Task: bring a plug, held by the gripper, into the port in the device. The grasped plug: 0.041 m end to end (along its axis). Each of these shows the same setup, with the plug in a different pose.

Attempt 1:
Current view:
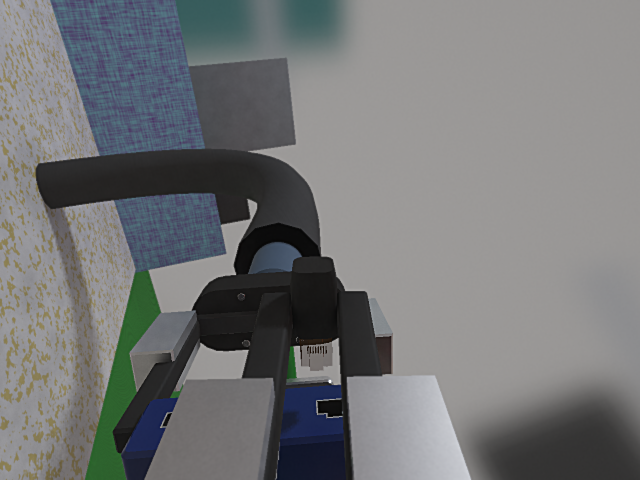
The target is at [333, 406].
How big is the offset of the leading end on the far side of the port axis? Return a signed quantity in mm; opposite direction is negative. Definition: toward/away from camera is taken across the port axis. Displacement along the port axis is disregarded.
5.7
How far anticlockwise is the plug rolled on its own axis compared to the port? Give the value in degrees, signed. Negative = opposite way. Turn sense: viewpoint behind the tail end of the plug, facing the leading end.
-4
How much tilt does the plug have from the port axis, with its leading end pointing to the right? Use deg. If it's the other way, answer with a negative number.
-1
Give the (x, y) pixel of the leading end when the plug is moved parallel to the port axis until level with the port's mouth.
[319, 397]
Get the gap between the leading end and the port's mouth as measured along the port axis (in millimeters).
16.0 mm

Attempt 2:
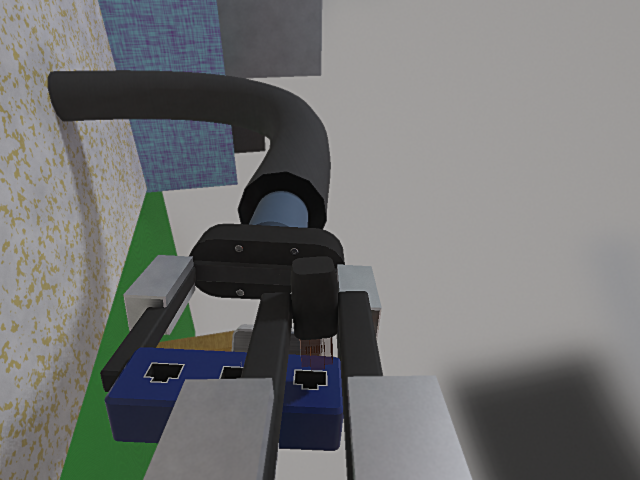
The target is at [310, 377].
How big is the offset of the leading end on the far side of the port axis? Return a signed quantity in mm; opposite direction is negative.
0.1
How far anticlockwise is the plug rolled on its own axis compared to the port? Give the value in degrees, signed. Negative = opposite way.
7
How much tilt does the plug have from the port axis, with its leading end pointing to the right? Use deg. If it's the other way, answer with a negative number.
4
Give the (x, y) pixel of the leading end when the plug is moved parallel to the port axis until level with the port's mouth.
[315, 377]
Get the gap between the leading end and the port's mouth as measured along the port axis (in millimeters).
8.9 mm

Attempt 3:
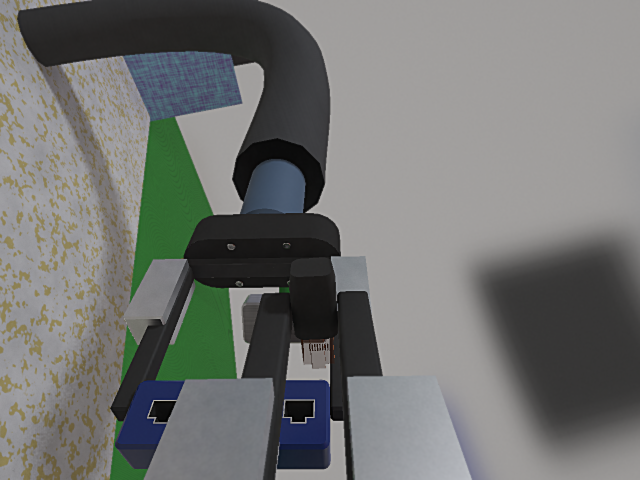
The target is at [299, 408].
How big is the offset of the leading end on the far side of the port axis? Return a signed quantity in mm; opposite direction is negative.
4.3
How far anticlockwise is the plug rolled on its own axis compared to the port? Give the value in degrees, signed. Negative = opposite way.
1
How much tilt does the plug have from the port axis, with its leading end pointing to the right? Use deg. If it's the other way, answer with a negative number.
1
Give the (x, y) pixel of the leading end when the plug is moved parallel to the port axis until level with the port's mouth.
[321, 396]
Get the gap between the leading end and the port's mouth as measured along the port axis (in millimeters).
27.5 mm

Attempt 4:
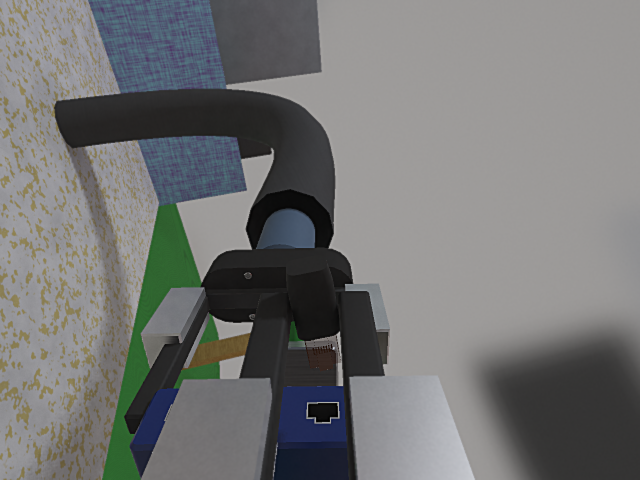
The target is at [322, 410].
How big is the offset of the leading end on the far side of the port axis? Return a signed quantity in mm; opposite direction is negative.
1.3
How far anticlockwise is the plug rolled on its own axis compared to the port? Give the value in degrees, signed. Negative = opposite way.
7
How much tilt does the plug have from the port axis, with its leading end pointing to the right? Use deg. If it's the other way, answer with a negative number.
7
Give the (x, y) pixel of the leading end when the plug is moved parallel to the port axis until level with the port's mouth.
[326, 407]
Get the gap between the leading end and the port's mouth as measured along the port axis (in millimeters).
24.8 mm

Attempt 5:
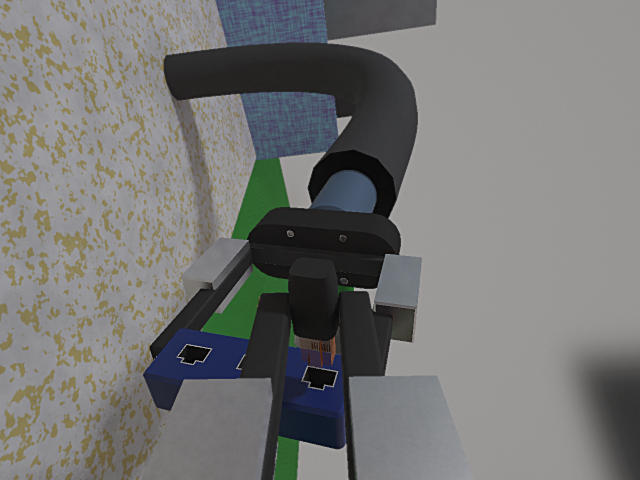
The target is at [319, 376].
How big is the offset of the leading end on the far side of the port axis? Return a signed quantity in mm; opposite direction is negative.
0.0
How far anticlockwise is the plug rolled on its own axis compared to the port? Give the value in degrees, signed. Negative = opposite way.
0
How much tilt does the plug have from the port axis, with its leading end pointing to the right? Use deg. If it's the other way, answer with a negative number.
0
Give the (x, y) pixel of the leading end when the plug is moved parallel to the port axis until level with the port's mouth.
[320, 376]
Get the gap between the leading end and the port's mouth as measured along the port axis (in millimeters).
10.5 mm

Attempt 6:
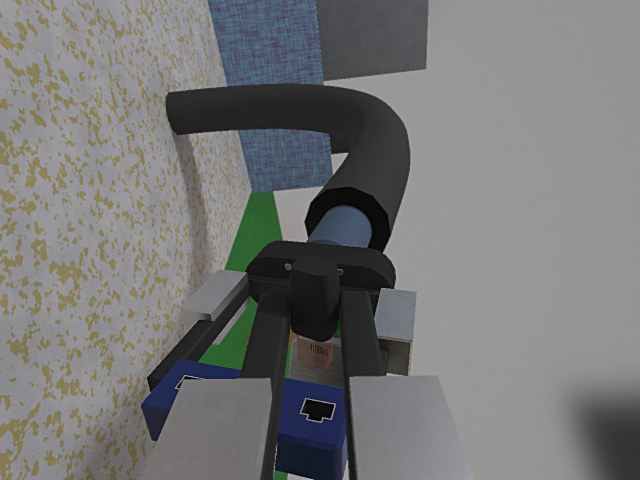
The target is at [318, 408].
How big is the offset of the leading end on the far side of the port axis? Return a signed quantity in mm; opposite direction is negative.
2.0
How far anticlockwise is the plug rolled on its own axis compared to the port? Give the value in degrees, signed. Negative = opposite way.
-12
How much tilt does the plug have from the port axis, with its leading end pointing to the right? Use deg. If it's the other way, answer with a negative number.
-1
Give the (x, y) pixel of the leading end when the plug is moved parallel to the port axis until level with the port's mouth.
[317, 404]
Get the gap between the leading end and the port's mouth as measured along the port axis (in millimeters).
23.4 mm

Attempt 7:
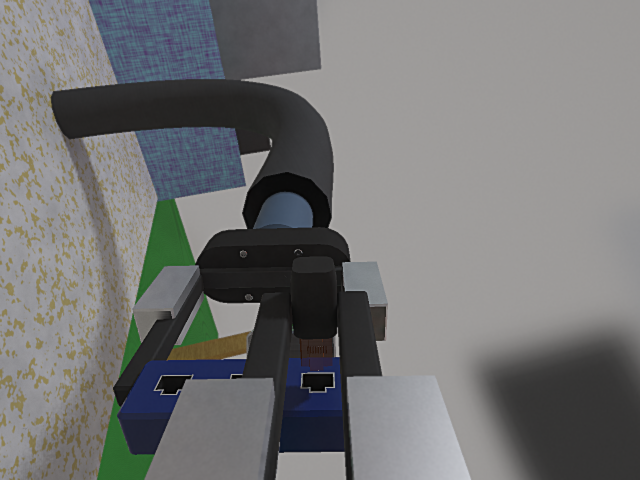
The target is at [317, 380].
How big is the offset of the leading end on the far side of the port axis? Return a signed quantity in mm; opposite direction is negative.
0.0
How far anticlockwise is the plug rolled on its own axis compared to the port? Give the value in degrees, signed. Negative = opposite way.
0
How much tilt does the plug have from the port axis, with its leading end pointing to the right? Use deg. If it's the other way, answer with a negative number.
0
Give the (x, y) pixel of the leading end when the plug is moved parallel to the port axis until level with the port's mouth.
[317, 380]
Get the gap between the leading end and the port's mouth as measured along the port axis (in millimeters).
9.9 mm
